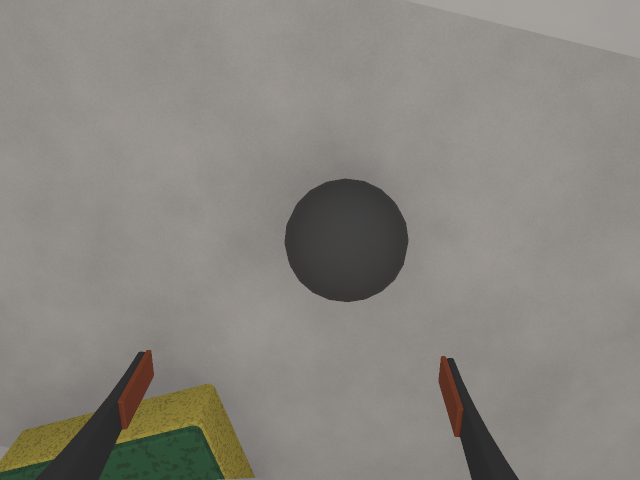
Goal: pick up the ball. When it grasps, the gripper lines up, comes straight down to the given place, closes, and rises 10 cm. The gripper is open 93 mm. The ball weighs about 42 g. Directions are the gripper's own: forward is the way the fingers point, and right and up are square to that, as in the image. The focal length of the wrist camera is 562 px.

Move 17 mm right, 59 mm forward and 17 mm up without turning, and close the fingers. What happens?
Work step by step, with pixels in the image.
Open fingertips: (233, 247) and (460, 251)
Their height above the table: 32 mm
Way in: clear.
The fingers overlap it by 20 mm from their tips.
Width at the pads: 49 mm
Once gripped, the pads press on it about 10° from head-on.
Weight: about 42 g
Center of mass: (346, 240), 1 mm horizontally from the middle of where it's gripped
The pads can hold that.
Answer: It's held firmly, and lifts cleanly.

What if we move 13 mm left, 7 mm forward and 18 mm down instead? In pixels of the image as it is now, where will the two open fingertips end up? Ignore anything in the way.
(126, 394) and (393, 400)

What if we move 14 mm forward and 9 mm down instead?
(167, 360) and (430, 365)

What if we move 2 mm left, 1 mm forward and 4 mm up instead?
(147, 349) and (434, 355)

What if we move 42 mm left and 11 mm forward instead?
(40, 341) and (309, 346)
